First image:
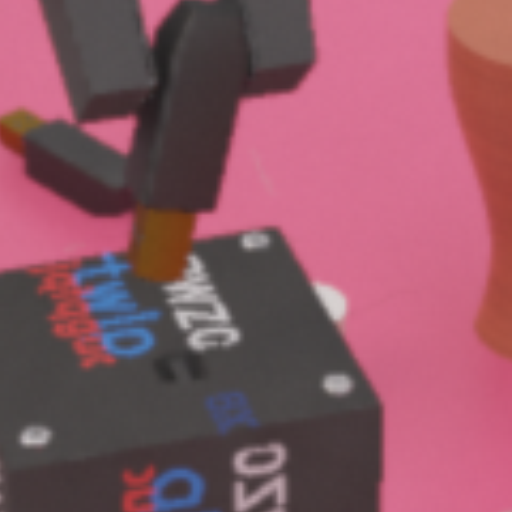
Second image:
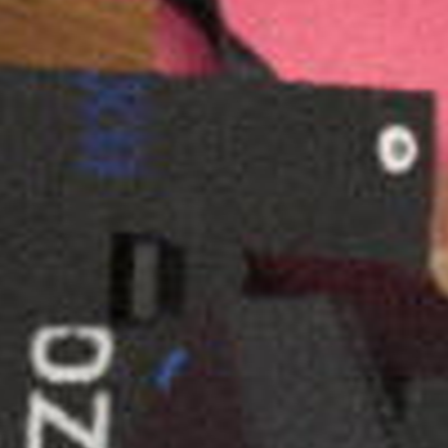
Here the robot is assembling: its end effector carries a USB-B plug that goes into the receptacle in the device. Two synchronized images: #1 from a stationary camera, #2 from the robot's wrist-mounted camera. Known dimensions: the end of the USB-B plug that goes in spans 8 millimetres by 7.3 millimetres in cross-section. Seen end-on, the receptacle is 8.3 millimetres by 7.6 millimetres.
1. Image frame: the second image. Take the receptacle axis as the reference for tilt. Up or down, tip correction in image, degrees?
Down 7.9°

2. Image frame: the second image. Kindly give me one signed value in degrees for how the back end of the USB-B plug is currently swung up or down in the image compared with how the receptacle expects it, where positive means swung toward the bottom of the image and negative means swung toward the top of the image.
+7.9°

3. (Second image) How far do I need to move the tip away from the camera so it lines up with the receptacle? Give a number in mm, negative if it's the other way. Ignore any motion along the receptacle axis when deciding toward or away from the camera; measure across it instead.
-3.8

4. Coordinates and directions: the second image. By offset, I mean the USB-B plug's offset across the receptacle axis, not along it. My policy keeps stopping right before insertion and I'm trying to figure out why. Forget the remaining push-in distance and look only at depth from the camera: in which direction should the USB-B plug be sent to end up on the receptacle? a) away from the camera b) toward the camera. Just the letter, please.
b

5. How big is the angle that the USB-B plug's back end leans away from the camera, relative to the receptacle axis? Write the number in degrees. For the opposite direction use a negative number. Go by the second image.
-13.7

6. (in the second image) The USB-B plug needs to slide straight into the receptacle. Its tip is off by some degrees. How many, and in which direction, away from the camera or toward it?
13.7 degrees, away from the camera.
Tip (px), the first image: (152, 271)
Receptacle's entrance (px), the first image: (180, 367)
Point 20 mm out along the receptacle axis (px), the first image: (177, 254)
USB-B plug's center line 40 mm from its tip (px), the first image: (207, 18)
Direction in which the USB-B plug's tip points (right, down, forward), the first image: [-0.20, 0.90, 0.39]
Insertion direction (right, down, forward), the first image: [0.01, 0.84, 0.54]
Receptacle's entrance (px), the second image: (148, 281)
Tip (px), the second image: (285, 302)
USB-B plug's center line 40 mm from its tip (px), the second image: (446, 432)
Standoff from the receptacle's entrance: 17.9 mm
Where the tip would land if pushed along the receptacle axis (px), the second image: (185, 280)
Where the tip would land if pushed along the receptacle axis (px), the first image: (155, 371)

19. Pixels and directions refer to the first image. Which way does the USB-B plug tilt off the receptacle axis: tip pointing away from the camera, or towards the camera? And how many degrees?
Towards, 9.2°

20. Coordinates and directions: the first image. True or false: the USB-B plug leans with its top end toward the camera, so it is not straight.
False
